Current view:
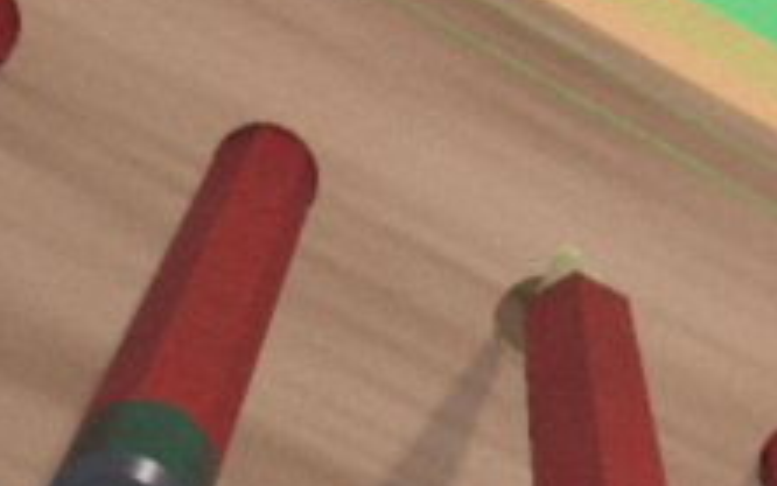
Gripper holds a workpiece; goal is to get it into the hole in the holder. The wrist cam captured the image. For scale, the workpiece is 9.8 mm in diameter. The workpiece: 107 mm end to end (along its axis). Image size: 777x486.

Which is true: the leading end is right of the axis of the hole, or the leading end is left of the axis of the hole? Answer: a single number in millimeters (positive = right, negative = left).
1.9

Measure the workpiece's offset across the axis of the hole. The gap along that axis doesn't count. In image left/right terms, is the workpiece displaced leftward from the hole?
No

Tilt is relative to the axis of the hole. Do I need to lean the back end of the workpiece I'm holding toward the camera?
No.

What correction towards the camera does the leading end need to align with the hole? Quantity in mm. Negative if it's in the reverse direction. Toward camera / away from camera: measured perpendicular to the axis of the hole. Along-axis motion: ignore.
-10.2

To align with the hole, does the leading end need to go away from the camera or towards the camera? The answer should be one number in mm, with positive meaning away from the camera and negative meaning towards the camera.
10.2

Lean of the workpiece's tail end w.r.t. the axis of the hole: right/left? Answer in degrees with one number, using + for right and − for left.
2

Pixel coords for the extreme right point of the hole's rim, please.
(598, 325)

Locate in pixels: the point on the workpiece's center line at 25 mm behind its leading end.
(578, 342)

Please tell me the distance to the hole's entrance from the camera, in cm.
20.1 cm

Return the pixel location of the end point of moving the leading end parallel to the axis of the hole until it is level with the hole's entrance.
(565, 222)
